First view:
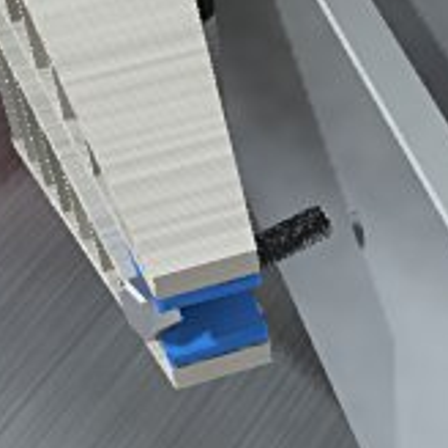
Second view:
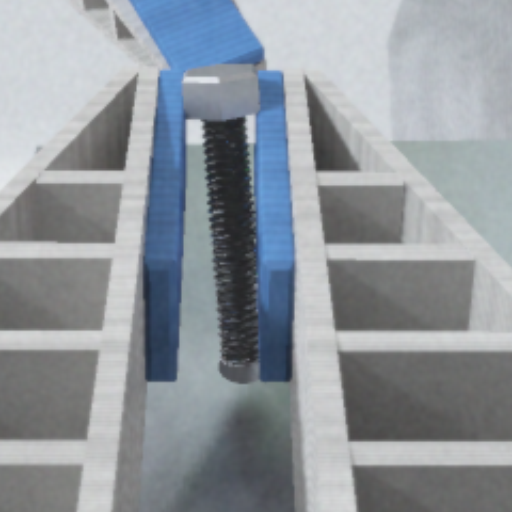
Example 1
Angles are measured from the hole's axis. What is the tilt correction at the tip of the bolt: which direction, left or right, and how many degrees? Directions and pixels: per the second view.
Left, 4°
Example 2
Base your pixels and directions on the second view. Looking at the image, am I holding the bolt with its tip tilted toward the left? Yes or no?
No
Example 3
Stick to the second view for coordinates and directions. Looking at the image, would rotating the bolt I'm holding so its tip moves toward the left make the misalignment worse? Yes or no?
No
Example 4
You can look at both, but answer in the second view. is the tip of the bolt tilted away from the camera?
no
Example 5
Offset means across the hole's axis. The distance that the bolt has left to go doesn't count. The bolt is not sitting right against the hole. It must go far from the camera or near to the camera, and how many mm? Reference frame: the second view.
Far from the camera, by 3 mm.
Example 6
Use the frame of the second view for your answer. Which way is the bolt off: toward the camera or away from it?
Toward the camera, 3 mm.
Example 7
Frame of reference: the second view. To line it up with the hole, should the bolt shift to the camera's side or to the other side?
the other side
